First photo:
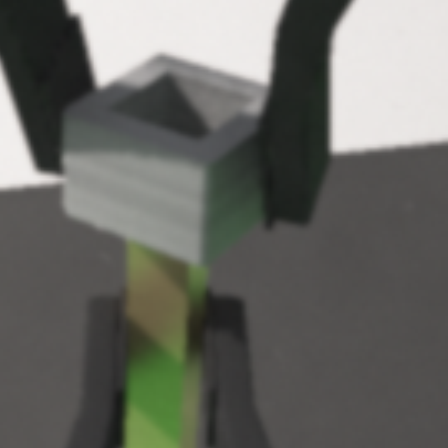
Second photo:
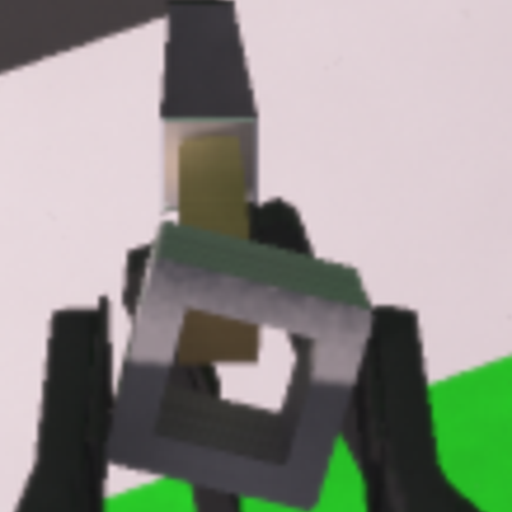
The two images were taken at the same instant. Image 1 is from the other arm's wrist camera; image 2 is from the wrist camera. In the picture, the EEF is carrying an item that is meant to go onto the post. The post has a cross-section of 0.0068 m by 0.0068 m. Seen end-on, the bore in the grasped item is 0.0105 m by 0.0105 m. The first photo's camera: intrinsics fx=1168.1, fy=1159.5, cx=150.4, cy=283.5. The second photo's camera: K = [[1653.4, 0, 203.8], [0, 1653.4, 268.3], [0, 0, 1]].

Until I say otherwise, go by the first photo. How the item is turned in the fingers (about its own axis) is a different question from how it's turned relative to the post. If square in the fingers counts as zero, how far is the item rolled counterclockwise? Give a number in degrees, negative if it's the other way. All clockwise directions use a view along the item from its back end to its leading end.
-14.6
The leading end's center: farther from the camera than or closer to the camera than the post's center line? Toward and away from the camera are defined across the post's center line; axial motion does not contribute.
closer
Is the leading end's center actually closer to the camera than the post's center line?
yes
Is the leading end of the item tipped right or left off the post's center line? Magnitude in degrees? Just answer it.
0.8° right
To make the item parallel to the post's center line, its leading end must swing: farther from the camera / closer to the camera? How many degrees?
0.3° farther
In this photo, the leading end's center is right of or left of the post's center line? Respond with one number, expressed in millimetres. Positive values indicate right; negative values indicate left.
0.9
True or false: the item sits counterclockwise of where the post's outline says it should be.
False.
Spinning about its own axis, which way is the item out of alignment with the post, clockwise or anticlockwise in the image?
It's out clockwise.
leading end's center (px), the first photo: (179, 204)
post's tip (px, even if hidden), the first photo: (171, 198)
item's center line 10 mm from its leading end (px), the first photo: (182, 117)
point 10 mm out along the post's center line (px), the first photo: (174, 112)
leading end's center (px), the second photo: (234, 339)
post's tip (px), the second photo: (218, 324)
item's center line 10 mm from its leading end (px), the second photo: (236, 381)
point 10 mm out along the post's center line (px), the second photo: (220, 365)
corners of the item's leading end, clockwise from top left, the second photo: (159, 217), (362, 268), (306, 455), (110, 408)
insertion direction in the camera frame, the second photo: [-0.01, -0.28, 0.96]
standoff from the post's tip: 0.3 mm
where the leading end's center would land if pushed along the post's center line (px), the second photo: (234, 338)
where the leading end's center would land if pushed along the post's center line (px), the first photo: (179, 206)
